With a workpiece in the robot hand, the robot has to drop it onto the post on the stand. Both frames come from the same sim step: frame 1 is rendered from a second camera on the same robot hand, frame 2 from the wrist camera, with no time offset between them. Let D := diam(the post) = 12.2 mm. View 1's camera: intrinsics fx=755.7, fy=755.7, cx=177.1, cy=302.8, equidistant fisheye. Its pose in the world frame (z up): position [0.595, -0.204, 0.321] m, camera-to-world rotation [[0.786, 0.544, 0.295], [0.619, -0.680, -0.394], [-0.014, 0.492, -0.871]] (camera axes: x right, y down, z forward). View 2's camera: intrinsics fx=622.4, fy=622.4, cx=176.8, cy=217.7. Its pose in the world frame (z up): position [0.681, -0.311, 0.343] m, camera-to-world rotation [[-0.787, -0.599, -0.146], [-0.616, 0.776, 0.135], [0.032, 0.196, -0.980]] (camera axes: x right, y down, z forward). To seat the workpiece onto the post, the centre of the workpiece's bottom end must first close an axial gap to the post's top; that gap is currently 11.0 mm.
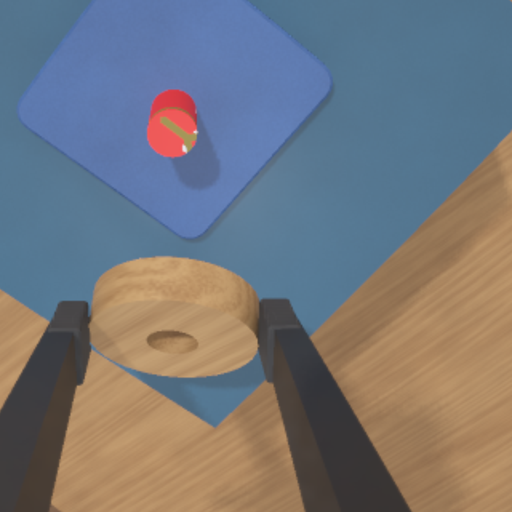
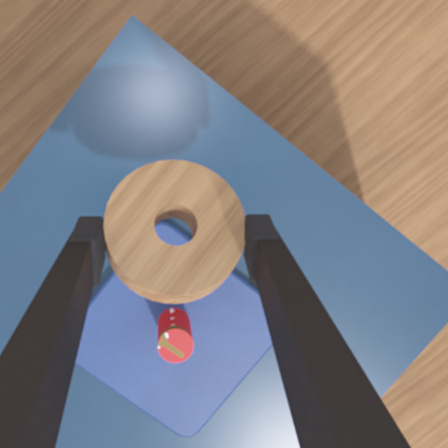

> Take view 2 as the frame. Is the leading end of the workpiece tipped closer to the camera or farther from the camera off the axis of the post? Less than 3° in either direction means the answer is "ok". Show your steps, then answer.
Leading end at (172, 237)
10 mm back along its center line: (175, 226)
If it were straight, that would be at (173, 244)
The difference has a component of 16.8 px closer to the camera
At about 3.3 px/mm, that's 16.8 / 3.3 = 5.1 mm
Its back end leans asin(5.1 / 10) = 31° that way, so its leading end points farther from the camera
=> farther

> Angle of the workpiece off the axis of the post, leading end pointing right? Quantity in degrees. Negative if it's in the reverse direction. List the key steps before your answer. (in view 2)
Leading end at (172, 237)
10 mm back along its center line: (175, 226)
If it were straight, that would be at (173, 244)
The difference has a component of 3.9 px right
At about 3.39 px/mm, that's 3.9 / 3.39 = 1.2 mm
Its back end leans asin(1.2 / 10) = 7° that way, so its leading end points left
=> -7

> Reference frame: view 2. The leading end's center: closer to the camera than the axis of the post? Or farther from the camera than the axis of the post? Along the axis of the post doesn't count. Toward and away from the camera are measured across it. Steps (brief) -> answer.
View 2: leading end at (172, 237), post at (175, 346)
View 1: leading end at (176, 301), post at (172, 133)
Let g be the gap along the axis, d the offset away from view 2's camera, and s the offset to the right in view 2
s ≈ 1.9 mm
In view 2 it looks -33.1 mm out along the axis: 0.39 g + 0.92 d - 0.01 s = -33.1
In view 1 it looks 41.9 mm out along the axis: 0.29 g - 0.95 d + 0.14 s = 41.9
Solving: g = 10.8 mm, d = -40.5 mm
=> closer
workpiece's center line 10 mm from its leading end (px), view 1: (173, 336)
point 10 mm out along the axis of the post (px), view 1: (171, 145)
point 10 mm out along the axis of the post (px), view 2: (176, 358)
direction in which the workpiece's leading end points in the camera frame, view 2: [-0.10, 0.34, 0.93]
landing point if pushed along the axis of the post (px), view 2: (171, 229)
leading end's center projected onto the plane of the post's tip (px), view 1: (177, 281)
